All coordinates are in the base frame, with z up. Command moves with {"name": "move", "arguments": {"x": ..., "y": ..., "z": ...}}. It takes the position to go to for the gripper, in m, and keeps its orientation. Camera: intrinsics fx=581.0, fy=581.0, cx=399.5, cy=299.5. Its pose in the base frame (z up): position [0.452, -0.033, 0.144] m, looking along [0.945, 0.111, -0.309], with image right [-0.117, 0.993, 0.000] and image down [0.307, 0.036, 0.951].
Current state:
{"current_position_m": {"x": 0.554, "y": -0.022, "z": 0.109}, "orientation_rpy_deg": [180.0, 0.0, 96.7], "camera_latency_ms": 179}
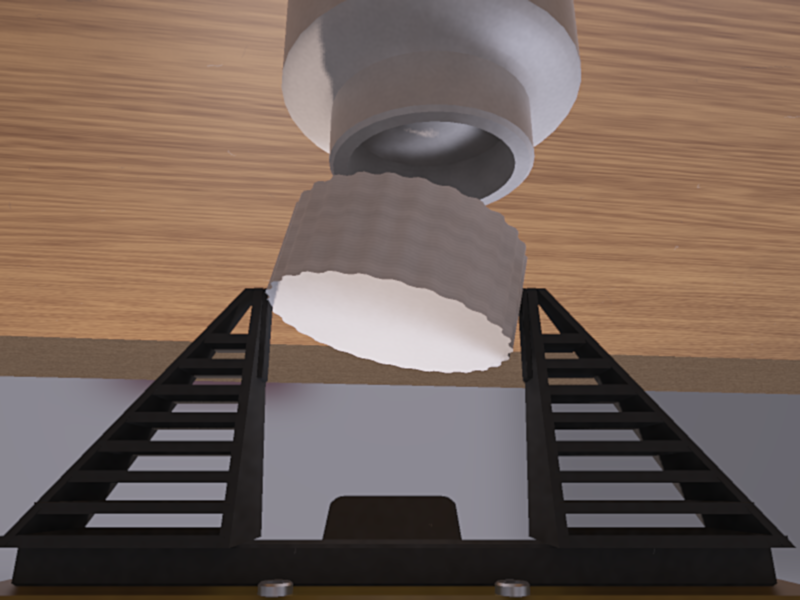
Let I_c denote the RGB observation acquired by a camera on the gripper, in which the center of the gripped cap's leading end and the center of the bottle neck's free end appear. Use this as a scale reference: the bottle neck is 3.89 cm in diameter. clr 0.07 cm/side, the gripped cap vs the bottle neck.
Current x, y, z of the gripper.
{"x": 0.554, "y": -0.022, "z": 0.109}
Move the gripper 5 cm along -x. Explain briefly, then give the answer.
Now at {"x": 0.554, "y": -0.022, "z": 0.109}
Move by {"x": -0.050, "y": 0.000, "z": 0.000}
x: 0.554 - 0.050 = 0.504
y: -0.022 + 0.000 = -0.022
z: 0.109 + 0.000 = 0.109
So: {"name": "move", "arguments": {"x": 0.504, "y": -0.022, "z": 0.109}}
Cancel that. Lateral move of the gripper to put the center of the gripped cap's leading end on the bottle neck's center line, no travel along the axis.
{"name": "move", "arguments": {"x": 0.548, "y": -0.019, "z": 0.109}}
